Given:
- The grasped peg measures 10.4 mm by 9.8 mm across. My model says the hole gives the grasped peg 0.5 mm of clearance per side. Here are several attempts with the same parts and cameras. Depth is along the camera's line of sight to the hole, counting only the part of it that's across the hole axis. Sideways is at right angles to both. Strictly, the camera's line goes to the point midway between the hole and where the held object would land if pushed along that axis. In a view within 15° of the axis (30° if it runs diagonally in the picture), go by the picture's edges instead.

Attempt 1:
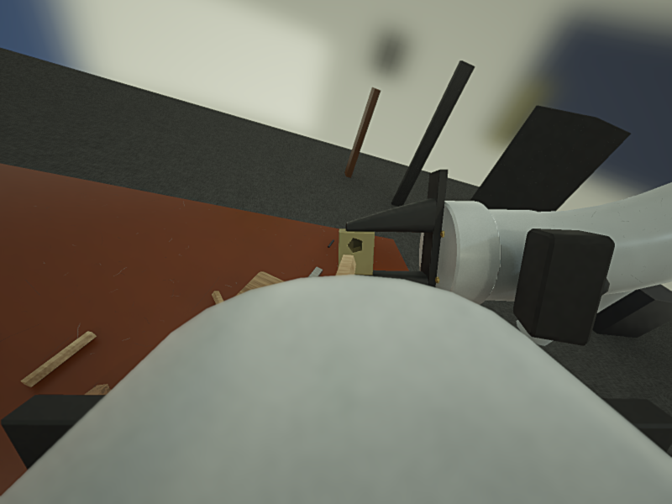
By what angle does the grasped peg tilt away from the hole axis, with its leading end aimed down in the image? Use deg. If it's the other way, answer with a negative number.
-4
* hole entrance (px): (355,245)
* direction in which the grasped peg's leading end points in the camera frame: [0.13, -0.27, 0.95]

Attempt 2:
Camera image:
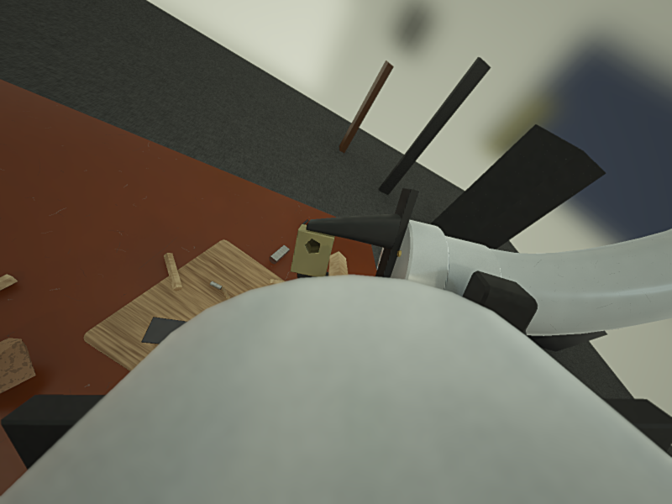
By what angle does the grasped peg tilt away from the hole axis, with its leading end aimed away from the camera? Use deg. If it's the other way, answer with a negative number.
0
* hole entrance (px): (312,246)
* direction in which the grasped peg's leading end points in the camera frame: [0.00, -0.31, 0.95]

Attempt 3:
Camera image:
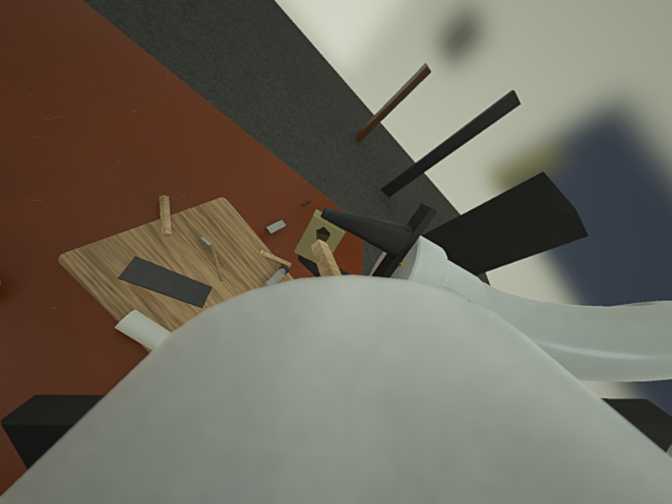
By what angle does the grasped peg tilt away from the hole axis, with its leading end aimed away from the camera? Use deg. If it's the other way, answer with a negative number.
-5
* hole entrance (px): (322,234)
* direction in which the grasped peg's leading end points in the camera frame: [-0.25, -0.49, 0.84]

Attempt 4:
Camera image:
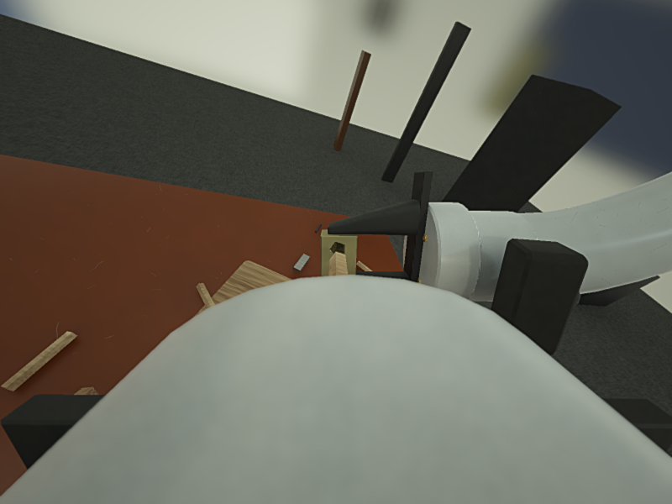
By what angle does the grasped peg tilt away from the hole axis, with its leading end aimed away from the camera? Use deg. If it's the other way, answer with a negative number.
0
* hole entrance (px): (337,249)
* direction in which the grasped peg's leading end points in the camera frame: [0.00, -0.31, 0.95]

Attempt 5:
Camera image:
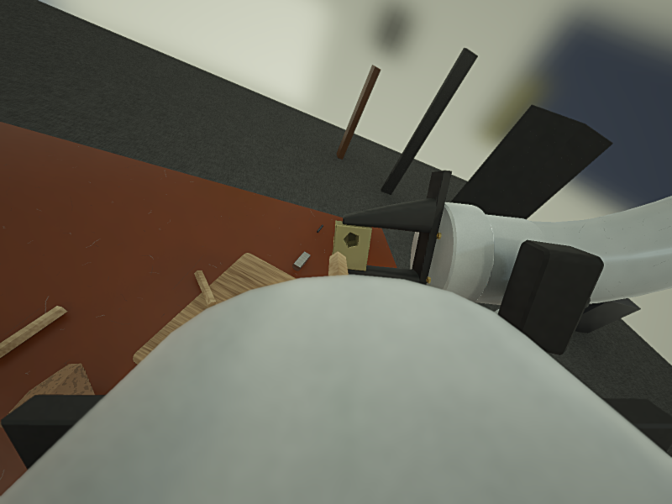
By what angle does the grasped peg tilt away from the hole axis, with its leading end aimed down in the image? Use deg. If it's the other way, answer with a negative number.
-2
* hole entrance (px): (351,240)
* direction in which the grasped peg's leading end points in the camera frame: [0.00, -0.31, 0.95]

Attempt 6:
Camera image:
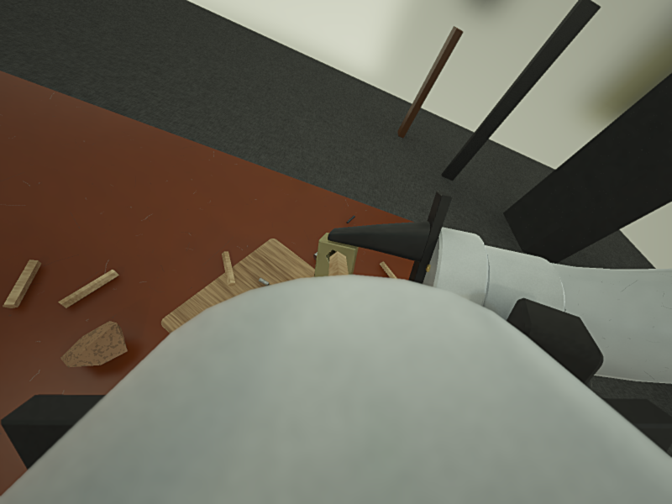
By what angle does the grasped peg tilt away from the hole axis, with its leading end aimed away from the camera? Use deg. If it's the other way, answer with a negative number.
9
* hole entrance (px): (333,257)
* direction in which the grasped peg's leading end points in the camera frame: [0.00, -0.31, 0.95]

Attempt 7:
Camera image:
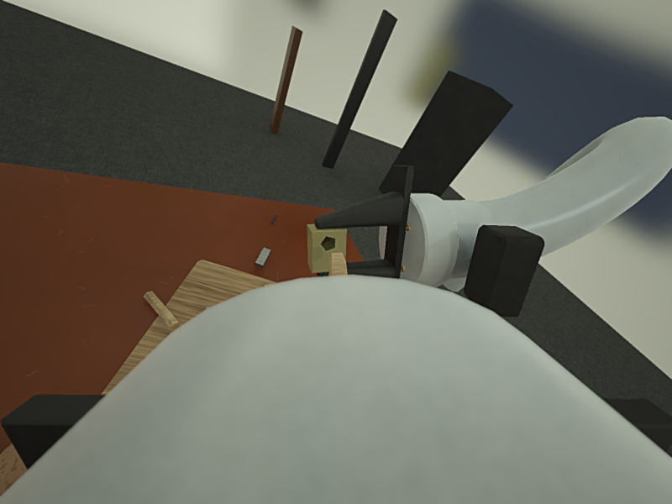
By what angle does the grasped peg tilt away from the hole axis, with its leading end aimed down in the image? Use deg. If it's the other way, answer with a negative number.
3
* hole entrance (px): (328,243)
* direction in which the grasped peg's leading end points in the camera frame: [0.00, -0.31, 0.95]
